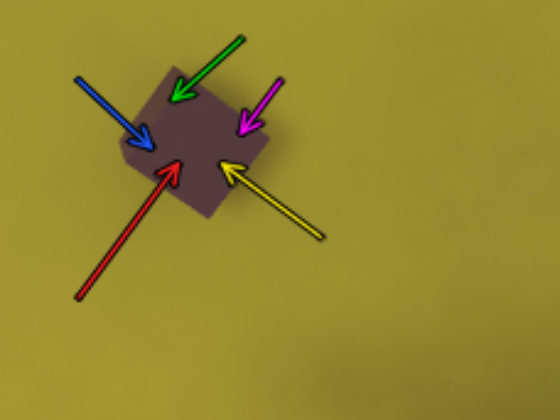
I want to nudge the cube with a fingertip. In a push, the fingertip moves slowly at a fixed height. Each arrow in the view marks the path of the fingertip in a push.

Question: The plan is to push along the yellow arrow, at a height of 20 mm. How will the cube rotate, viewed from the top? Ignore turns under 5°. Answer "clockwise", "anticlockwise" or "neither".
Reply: neither
